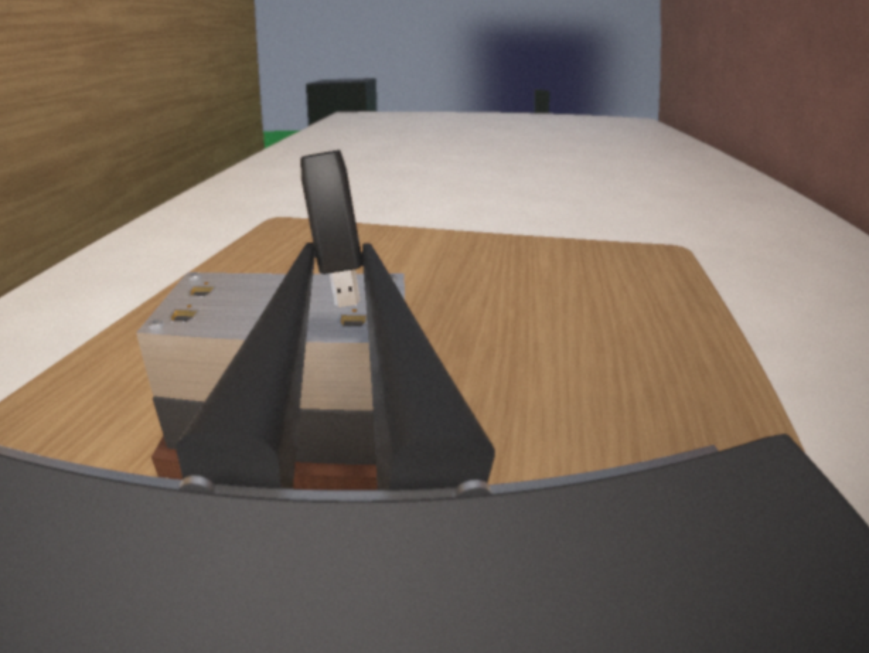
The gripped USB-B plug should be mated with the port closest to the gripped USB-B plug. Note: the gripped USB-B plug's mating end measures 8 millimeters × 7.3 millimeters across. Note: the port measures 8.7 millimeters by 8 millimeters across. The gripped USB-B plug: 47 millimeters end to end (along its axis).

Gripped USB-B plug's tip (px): (347, 302)
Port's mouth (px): (353, 320)
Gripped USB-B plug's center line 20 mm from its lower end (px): (336, 242)
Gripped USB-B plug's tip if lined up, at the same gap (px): (351, 290)
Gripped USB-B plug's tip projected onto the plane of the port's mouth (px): (349, 333)
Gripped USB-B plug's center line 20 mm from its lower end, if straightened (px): (345, 243)

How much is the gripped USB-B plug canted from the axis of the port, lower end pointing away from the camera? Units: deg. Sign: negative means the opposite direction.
-6

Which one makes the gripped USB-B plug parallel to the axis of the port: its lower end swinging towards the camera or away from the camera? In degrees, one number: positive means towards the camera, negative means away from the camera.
-6

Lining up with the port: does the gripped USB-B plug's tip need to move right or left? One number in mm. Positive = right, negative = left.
1.5

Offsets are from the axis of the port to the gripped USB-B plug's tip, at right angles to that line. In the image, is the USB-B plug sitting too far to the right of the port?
No

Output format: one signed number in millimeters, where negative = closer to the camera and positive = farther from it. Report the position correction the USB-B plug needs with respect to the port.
8.1

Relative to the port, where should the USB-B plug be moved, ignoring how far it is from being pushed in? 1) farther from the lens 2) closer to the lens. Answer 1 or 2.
1

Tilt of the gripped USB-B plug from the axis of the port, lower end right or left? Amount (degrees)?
7° right

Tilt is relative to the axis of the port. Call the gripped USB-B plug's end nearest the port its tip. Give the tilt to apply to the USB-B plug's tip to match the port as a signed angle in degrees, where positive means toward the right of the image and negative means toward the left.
-7°
